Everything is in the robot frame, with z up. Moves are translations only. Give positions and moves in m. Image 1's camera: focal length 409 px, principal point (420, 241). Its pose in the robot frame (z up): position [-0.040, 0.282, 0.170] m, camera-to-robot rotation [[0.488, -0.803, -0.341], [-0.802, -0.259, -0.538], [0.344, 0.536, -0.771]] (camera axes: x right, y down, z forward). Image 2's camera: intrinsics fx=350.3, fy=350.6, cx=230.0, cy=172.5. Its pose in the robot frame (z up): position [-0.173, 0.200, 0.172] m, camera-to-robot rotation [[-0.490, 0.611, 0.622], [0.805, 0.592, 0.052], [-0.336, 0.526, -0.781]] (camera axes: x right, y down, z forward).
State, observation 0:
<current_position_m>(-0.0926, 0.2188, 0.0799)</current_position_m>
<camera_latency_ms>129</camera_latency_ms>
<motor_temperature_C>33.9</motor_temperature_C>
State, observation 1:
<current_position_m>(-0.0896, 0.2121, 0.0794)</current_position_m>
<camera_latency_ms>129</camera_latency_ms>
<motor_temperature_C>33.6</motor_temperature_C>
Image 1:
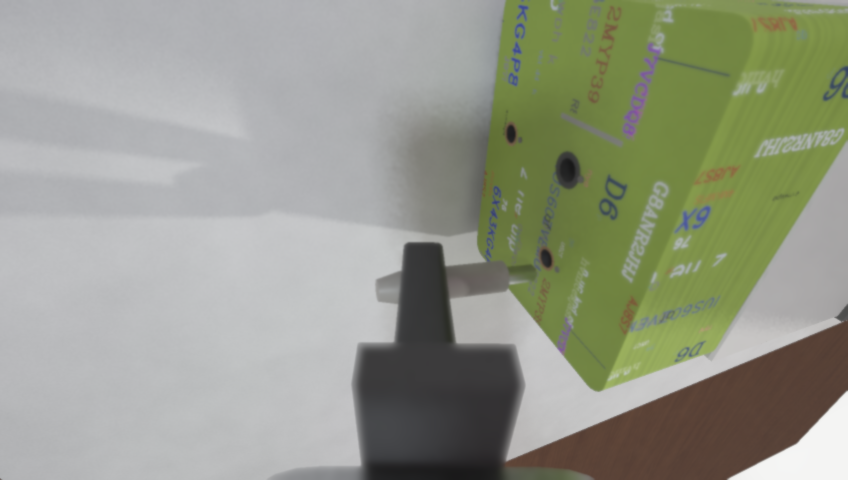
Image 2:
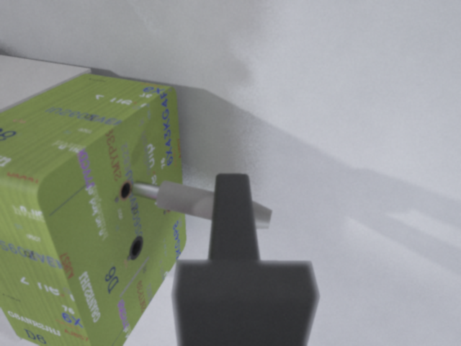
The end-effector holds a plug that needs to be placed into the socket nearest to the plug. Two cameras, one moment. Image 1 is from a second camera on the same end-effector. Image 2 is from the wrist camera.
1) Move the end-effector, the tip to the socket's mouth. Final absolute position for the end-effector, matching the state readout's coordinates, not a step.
(-0.0841, 0.2098, 0.0782)
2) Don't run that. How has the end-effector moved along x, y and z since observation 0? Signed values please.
(0.0030, -0.0067, -0.0005)
